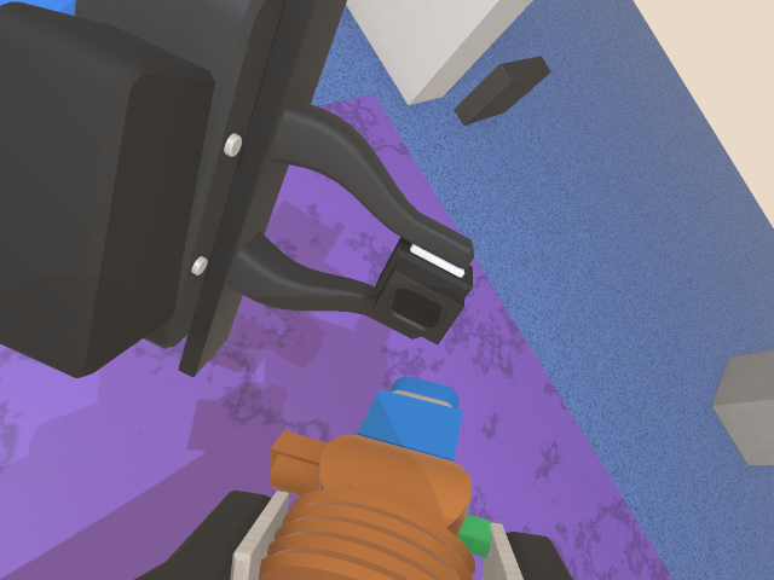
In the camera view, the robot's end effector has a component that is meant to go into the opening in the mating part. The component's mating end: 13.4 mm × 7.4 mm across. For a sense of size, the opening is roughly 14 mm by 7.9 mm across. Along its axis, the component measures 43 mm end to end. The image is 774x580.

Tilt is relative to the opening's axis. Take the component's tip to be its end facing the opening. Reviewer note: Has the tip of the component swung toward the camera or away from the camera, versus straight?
The tip has swung 4.3° away from the camera.
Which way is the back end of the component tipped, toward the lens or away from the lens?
Toward the lens
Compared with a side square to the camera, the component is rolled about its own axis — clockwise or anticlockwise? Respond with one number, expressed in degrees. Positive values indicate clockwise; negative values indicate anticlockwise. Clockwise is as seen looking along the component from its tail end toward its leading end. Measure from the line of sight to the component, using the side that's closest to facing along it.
-7.2
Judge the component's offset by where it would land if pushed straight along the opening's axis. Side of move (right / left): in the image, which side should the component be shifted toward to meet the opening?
Left
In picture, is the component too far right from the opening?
Yes
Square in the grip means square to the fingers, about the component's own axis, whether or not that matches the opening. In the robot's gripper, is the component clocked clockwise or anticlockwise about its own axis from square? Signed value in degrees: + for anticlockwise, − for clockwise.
-0.6
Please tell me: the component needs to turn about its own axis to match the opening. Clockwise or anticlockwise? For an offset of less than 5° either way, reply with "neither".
clockwise
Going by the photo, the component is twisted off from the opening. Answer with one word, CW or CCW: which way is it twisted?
CCW
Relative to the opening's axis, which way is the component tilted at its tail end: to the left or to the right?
left
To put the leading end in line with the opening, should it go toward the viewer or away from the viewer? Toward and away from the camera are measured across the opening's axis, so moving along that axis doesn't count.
toward
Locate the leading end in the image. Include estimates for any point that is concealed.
(425, 395)
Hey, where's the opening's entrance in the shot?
(416, 309)
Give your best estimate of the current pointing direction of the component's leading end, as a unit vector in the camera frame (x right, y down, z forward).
[0.27, -0.37, 0.89]
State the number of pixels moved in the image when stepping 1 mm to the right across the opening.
4.0
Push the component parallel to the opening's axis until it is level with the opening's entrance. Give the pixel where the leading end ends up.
(435, 322)
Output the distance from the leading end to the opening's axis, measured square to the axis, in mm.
6 mm
